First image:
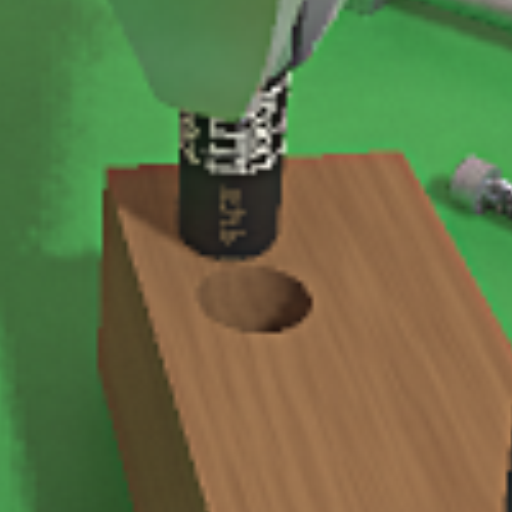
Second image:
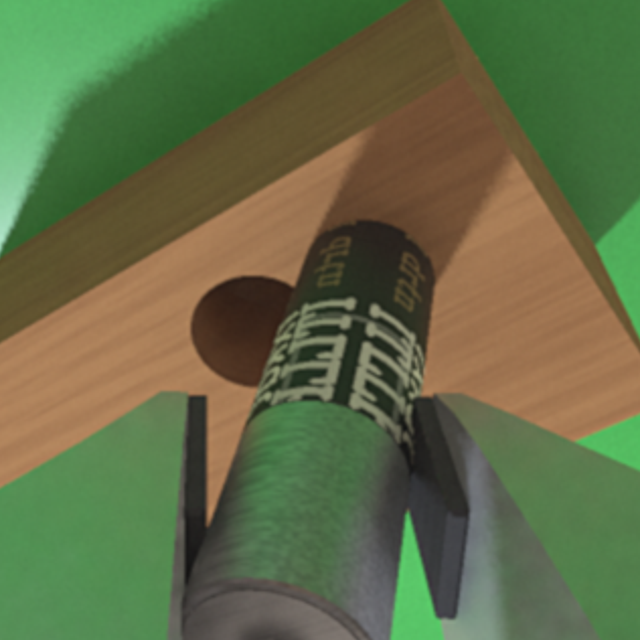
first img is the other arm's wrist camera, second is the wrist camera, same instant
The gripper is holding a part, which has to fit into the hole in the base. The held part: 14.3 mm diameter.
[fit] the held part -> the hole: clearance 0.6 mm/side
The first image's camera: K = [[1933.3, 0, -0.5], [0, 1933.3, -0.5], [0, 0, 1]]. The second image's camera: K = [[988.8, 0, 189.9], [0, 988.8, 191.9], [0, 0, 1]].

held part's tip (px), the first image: (227, 228)
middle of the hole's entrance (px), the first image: (254, 298)
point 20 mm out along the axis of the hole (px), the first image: (264, 172)
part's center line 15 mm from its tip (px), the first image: (231, 146)
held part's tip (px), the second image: (368, 275)
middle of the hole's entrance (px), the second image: (256, 333)
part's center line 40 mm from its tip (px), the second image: (302, 549)
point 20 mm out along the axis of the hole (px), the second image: (239, 445)
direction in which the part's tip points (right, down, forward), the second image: [0.28, -0.44, 0.86]
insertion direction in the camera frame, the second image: [0.14, -0.42, 0.90]
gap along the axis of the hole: 1.1 mm
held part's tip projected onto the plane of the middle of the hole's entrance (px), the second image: (368, 271)
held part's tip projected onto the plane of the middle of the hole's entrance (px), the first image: (227, 235)

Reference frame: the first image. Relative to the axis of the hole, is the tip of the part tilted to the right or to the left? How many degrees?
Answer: right, 1°

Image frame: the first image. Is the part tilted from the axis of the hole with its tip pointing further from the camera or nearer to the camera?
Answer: further

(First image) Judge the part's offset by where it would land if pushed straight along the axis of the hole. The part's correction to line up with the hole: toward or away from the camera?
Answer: Toward

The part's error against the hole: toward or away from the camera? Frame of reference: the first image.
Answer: Away

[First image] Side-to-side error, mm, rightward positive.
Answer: -4.4 mm

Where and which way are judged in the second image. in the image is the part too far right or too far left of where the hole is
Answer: too far right

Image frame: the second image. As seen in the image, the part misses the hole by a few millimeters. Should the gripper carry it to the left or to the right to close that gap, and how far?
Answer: To the left, 12.1 mm
